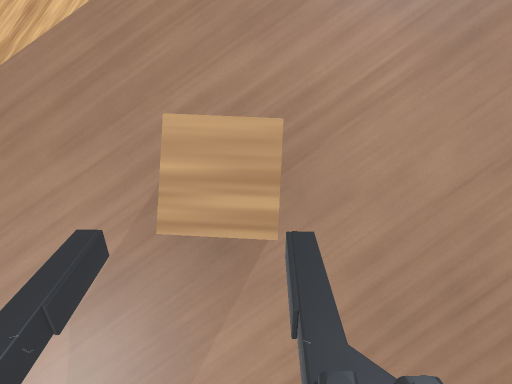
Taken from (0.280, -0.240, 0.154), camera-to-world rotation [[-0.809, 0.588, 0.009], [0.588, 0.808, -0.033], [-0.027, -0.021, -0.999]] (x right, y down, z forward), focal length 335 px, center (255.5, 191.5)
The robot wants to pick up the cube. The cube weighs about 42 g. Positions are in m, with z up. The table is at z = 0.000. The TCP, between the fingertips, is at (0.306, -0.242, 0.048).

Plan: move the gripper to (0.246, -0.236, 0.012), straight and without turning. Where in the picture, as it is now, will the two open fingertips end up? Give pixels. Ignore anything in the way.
(268, 158) and (403, 159)

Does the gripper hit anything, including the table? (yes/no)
yes
